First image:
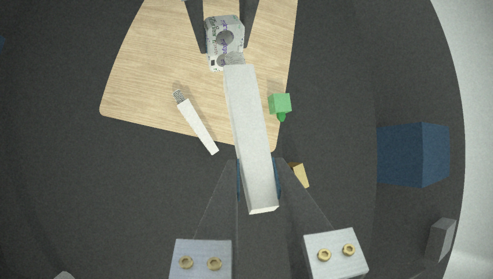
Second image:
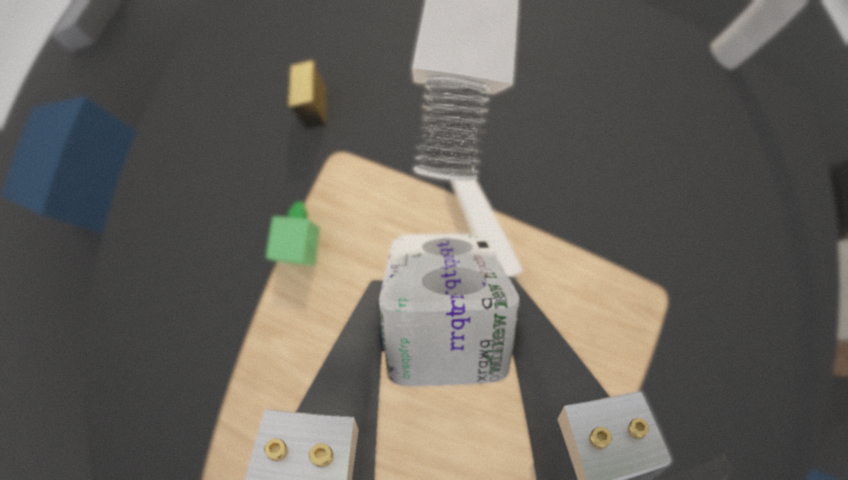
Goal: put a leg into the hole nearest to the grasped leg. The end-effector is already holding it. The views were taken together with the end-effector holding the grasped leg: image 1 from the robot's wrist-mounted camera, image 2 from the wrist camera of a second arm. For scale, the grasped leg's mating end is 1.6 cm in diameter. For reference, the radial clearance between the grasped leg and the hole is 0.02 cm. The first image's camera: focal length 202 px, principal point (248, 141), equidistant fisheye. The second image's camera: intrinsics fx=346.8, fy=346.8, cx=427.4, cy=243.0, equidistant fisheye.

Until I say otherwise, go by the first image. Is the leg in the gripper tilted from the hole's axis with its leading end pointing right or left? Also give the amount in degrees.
Right, 8°
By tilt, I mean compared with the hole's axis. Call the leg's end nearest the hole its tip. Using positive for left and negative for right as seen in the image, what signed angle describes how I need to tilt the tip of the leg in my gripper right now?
8°
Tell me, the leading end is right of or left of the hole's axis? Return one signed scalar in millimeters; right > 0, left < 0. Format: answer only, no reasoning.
0.0
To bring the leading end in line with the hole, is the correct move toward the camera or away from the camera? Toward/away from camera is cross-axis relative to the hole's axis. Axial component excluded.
Toward
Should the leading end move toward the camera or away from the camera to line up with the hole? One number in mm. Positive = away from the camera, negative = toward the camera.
-5.2
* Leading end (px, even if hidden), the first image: (234, 57)
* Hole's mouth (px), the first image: (224, 38)
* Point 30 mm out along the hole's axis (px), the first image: (233, 56)
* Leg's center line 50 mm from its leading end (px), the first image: (243, 103)
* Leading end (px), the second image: (445, 175)
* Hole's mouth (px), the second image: (454, 280)
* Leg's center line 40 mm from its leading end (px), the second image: (467, 16)
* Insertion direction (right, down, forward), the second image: [0.02, 0.94, 0.33]
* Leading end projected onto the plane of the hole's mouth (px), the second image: (445, 272)
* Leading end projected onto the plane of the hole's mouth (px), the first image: (227, 42)
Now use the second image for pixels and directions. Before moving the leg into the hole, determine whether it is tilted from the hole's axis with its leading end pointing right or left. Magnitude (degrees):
Left, 8°
